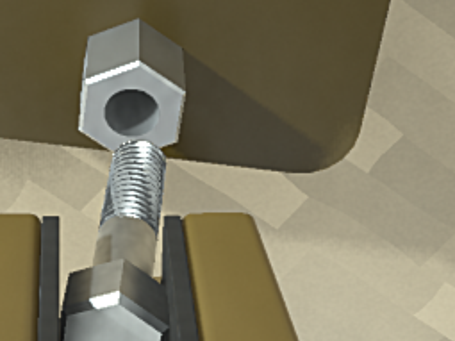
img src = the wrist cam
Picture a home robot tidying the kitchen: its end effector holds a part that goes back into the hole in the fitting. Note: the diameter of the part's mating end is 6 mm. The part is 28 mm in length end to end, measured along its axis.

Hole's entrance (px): (131, 113)
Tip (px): (139, 161)
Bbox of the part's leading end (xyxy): [112, 138, 166, 183]
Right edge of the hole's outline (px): (159, 113)
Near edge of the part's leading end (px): (139, 138)
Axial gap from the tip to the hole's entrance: 16.2 mm
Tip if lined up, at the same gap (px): (131, 193)
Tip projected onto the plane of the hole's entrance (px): (138, 83)

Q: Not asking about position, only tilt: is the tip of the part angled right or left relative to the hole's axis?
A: Right

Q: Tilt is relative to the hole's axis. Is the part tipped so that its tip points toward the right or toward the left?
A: Its tip points toward the right.

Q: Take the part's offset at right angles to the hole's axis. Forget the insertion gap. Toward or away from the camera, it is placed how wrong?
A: Too much toward the camera

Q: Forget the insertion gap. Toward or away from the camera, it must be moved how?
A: Away from the camera
